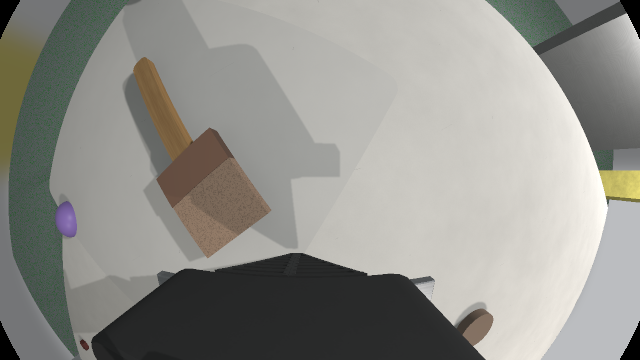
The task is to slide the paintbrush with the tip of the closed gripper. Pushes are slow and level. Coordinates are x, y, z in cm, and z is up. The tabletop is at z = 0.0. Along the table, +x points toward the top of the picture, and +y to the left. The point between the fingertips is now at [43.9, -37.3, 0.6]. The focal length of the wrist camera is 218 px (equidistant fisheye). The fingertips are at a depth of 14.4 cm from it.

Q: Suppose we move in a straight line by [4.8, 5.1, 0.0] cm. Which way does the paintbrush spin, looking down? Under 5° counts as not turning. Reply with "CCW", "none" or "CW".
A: none
